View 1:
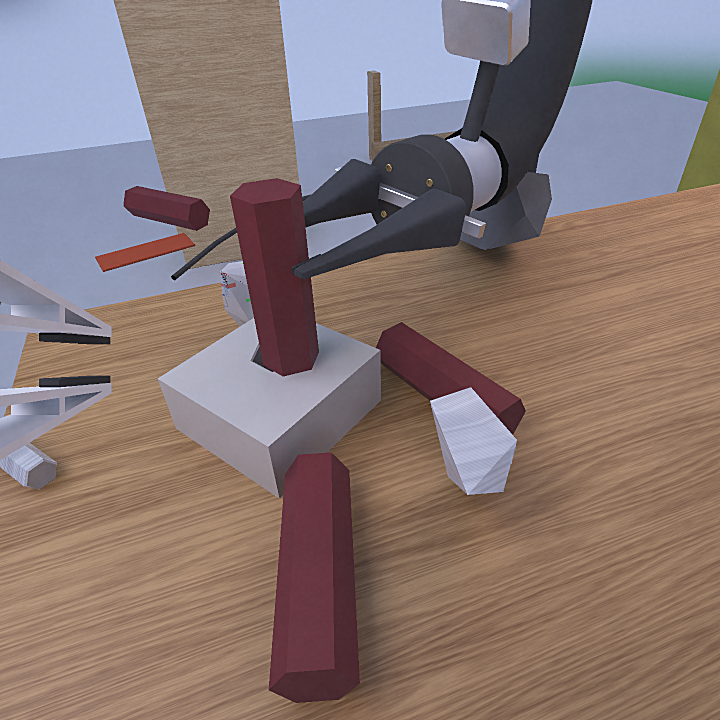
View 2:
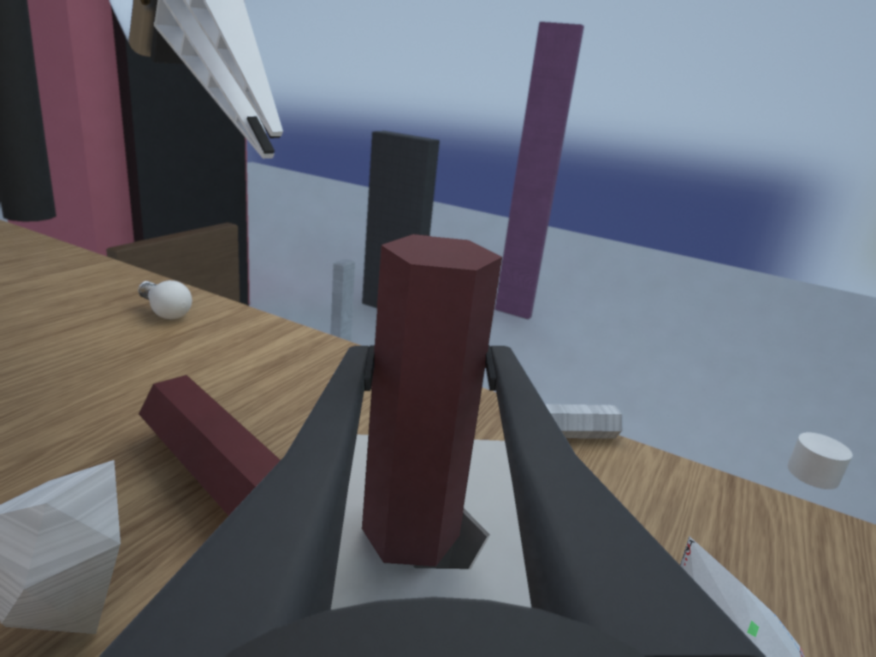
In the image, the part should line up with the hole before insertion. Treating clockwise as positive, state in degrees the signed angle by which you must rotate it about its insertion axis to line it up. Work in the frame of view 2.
-3.6°
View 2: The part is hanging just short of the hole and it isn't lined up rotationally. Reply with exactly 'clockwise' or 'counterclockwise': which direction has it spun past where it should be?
clockwise
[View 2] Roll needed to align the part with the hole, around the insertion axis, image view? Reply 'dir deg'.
ccw 3.6
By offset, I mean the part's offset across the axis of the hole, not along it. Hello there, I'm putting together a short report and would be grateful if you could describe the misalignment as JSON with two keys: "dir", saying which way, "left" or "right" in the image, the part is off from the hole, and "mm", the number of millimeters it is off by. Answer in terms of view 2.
{"dir": "left", "mm": 10}
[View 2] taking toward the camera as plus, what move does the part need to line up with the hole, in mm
-1 mm
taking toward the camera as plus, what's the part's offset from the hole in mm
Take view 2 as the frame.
+1 mm
